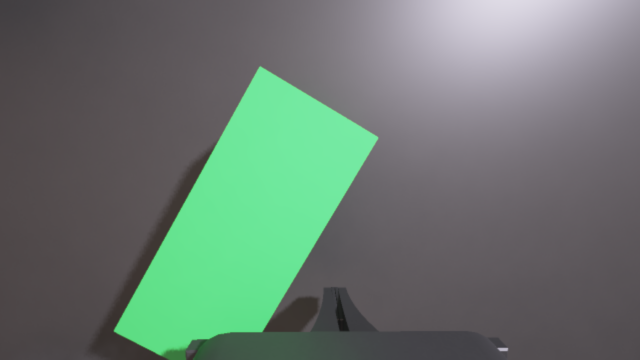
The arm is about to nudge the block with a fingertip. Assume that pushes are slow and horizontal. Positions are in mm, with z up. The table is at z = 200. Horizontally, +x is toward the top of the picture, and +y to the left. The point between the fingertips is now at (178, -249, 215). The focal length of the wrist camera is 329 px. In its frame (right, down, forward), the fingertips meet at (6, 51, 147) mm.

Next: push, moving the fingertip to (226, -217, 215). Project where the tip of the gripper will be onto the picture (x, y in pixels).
(260, 188)

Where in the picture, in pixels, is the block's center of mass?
(255, 219)

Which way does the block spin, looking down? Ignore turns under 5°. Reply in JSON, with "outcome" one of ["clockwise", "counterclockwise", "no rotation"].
{"outcome": "counterclockwise"}

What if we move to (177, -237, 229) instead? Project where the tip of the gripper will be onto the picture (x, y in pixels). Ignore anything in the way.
(308, 315)

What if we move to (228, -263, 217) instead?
(367, 184)

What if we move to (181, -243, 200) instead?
(321, 276)
